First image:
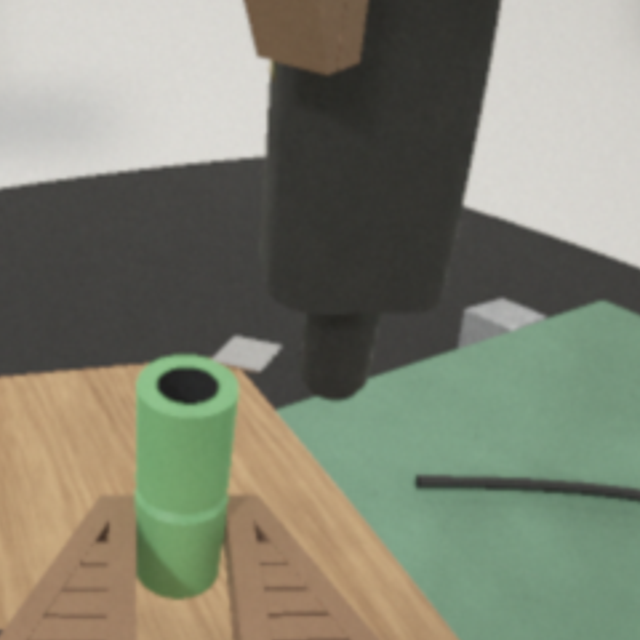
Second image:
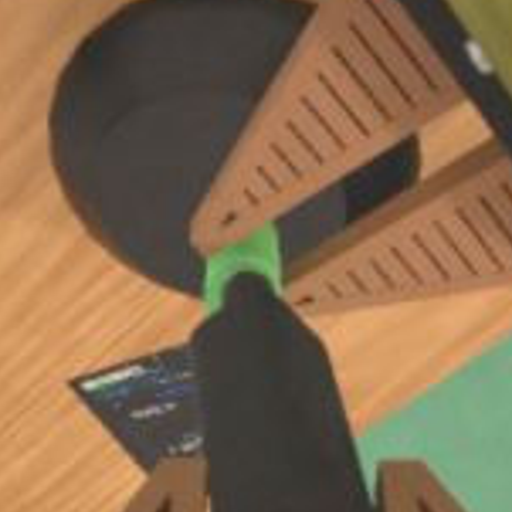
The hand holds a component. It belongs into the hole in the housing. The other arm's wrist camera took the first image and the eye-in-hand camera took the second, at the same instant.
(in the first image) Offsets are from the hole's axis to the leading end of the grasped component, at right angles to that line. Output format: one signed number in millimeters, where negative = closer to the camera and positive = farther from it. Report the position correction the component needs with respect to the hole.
7.4
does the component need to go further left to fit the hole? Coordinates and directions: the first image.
yes
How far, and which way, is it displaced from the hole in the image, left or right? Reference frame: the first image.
14.0 mm right
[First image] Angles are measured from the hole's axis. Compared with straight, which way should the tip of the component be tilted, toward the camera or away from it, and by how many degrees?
Toward the camera, 6°
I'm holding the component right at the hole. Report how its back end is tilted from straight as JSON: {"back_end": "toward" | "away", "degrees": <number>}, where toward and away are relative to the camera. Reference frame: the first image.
{"back_end": "toward", "degrees": 6}
